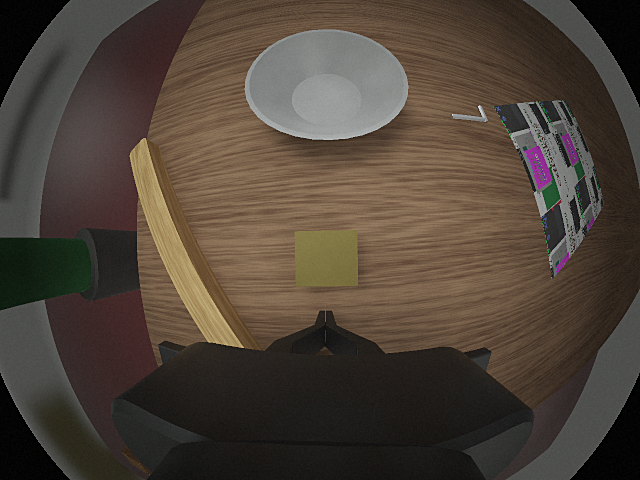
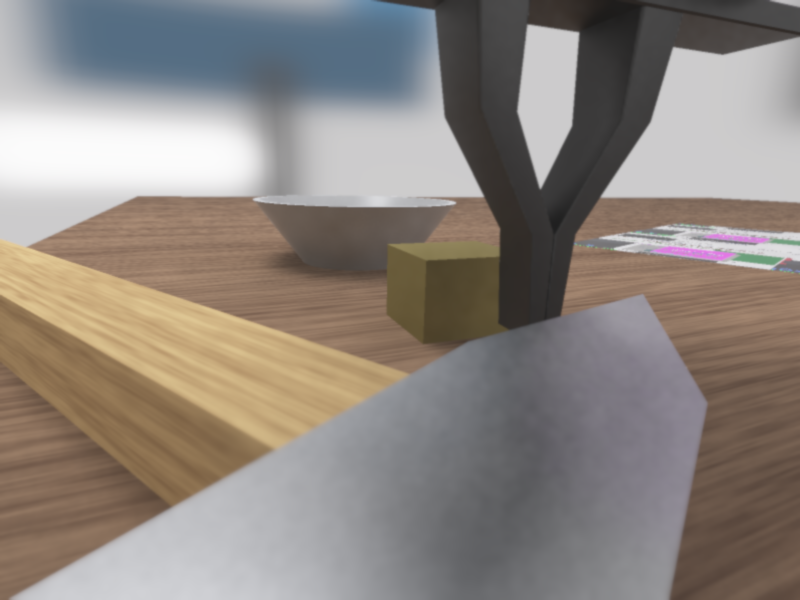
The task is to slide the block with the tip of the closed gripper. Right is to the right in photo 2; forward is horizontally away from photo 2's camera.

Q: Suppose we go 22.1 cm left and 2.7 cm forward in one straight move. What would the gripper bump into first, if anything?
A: The hammer
